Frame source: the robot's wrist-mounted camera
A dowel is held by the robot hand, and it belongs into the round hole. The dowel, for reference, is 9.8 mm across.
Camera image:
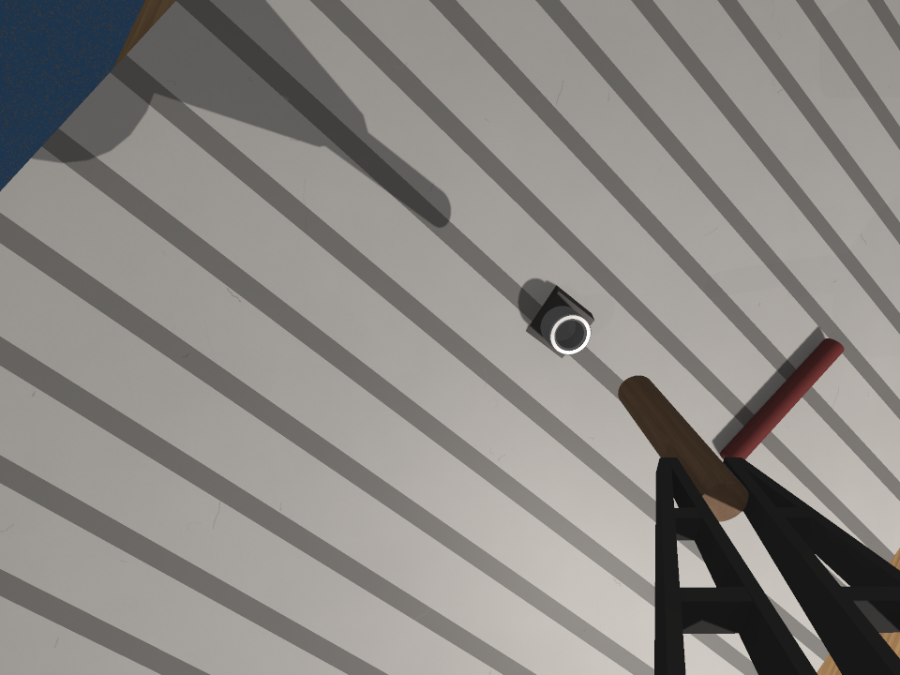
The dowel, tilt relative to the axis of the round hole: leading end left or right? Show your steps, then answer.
Leading end at (635, 391)
30 mm back along its center line: (687, 456)
If it were straight, that would be at (697, 446)
The difference has a component of 8.2 px left
At about 4.24 px/mm, that's 8.2 / 4.24 = 1.9 mm
Its rear end leans asin(1.9 / 30) = 4° that way, so its leading end points right
Final answer: right
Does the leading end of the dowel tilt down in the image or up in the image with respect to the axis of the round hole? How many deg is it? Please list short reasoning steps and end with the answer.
Leading end at (635, 391)
30 mm back along its center line: (687, 456)
If it were straight, that would be at (697, 446)
The difference has a component of 9.4 px down in the image
At about 4.01 px/mm, that's 9.4 / 4.01 = 2.3 mm
Its rear end leans asin(2.3 / 30) = 4° that way, so its leading end points up in the image
Final answer: up, 4°
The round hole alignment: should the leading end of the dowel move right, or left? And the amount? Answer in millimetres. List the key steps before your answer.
Leading end at (635, 391), round hole at (570, 335)
Gap along the axis ≈ 50.3 mm
Pushed straight in, it lands at (573, 335)
Its miss has a component of 2.6 px right
Scale that way ≈ 2.63 px/mm
Offset = 2.6 / 2.63 = 1.0 mm
Final answer: left, 1.0 mm
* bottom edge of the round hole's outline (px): (569, 348)
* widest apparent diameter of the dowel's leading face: 37 px
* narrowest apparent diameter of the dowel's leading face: 30 px
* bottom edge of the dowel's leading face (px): (633, 406)
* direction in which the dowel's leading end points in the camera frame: [-0.05, -0.39, 0.92]
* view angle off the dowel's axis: 36°
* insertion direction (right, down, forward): [-0.12, -0.31, 0.94]
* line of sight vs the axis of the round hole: 27°
